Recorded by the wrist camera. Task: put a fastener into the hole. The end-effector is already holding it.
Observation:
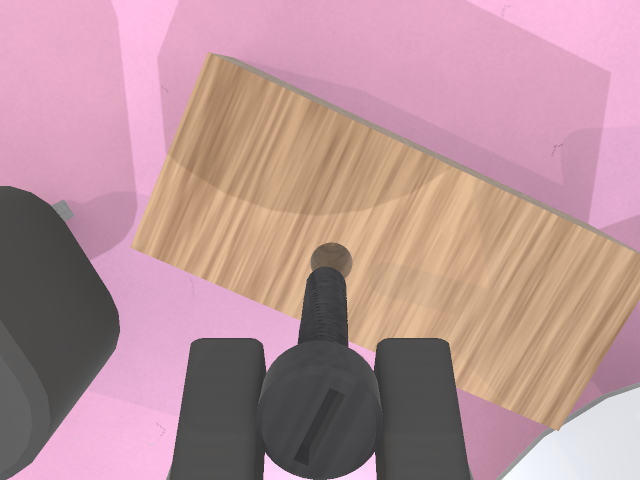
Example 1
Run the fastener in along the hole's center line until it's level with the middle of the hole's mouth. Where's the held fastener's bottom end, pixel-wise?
[325, 262]
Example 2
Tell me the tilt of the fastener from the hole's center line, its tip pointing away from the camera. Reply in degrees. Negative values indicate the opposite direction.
0
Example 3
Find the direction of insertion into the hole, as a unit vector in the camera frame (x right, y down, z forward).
[0.00, -0.25, 0.97]
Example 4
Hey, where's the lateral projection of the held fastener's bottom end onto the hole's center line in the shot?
[332, 285]
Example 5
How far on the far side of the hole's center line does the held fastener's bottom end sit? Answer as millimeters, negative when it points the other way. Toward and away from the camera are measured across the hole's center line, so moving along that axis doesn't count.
0
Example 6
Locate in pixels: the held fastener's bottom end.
[326, 284]
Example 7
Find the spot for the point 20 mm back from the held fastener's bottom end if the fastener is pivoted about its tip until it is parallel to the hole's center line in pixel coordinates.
[327, 338]
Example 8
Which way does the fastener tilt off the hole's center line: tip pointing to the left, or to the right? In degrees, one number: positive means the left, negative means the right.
-1
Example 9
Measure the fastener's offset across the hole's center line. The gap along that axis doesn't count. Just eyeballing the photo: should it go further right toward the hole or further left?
It should go further right.
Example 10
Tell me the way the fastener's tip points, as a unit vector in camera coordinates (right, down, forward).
[0.03, -0.25, 0.97]
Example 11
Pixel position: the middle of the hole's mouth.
[331, 262]
